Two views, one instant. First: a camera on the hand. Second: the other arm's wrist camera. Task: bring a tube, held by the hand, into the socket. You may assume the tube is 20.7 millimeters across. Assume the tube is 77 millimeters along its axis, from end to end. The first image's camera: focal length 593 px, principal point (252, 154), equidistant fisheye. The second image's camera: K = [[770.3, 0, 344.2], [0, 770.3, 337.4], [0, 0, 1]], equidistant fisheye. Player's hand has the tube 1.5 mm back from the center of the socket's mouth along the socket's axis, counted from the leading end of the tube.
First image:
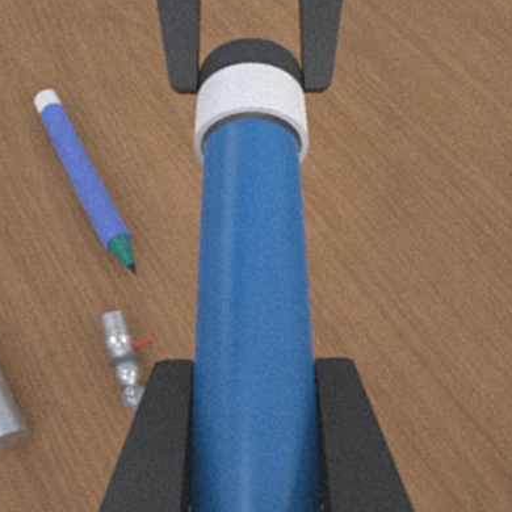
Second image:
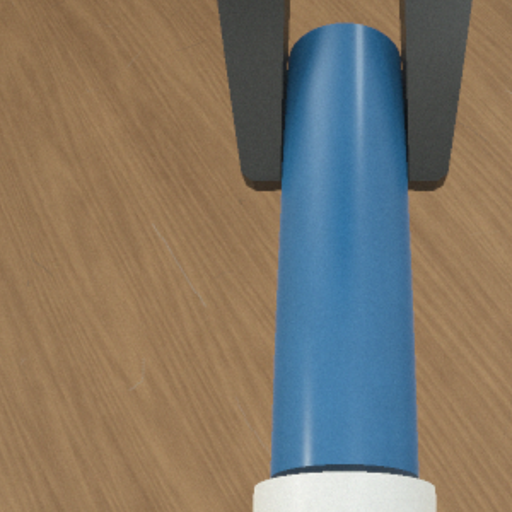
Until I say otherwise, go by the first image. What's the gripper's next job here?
It's lined up and straight, so guide it straight in.
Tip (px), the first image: (251, 152)
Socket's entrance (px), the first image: (251, 147)
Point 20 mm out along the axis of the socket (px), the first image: (252, 223)
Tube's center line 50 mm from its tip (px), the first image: (254, 374)
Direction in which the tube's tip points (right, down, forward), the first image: [-0.01, -0.76, 0.65]
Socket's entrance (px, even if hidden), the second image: (344, 491)
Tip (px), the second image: (344, 481)
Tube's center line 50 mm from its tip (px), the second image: (344, 178)
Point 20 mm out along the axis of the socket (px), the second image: (344, 357)
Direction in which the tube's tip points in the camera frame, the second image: [0.00, 0.92, -0.39]
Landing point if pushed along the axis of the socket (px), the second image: (344, 491)
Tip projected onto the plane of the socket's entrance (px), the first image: (251, 147)
